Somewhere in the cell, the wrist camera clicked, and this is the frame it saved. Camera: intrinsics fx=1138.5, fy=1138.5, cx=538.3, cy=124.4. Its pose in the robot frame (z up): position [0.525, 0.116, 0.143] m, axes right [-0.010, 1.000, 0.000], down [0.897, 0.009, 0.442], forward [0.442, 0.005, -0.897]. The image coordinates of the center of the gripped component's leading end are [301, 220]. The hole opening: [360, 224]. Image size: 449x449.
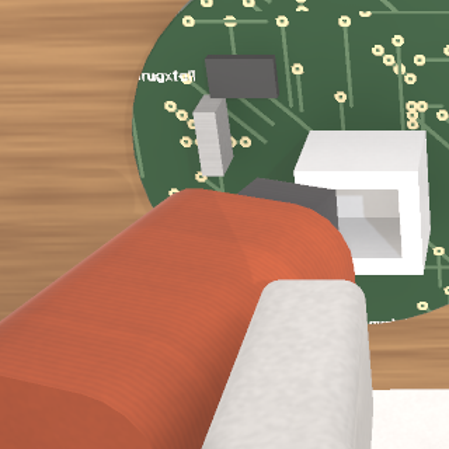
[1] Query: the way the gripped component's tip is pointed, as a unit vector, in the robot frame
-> [0.05, 0.30, -0.95]
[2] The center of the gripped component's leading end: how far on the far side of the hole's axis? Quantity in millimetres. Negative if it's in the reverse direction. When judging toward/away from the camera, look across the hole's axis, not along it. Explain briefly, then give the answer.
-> Tip at [301, 220], hole at [360, 224]
Gap along the axis ≈ 12.5 mm
Pushed straight in, it lands at [319, 169]
Its miss has a component of 40.9 px towards the camera
Scale that way ≈ 6.71 px/mm
Offset = 40.9 / 6.71 = 6.1 mm
So: -6.1
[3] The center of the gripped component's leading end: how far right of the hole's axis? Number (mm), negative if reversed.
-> -6.9
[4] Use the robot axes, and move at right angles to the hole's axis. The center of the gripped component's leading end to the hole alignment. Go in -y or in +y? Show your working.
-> Move right ≈ 6.9 mm, along [0.32, 0.95, 0.00]
Move away from the camera ≈ 6.1 mm, along [0.95, -0.32, 0.00]
y: 6.9 × 0.95 + 6.1 × -0.32 = 4.6 mm
So: +y
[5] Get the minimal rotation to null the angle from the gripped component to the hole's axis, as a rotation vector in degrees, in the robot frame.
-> [-18, 3, 0]
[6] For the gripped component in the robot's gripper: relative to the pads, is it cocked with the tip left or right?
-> right
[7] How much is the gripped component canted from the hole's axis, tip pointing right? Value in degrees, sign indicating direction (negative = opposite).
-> 17
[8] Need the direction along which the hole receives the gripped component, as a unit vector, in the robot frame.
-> [0.00, 0.00, -1.00]
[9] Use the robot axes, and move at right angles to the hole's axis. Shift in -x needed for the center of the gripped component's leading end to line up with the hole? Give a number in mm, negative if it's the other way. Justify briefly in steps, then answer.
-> Move right ≈ 6.9 mm, along [0.32, 0.95, 0.00]
Move away from the camera ≈ 6.1 mm, along [0.95, -0.32, 0.00]
x: 6.9 × 0.32 + 6.1 × 0.95 = 8.0 mm
So: -8.0
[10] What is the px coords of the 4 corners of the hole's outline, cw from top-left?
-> [316, 189], [398, 189], [402, 258], [323, 258]
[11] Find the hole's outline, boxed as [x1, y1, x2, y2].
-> [316, 189, 402, 258]
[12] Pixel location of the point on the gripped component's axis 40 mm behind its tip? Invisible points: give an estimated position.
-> [76, 430]
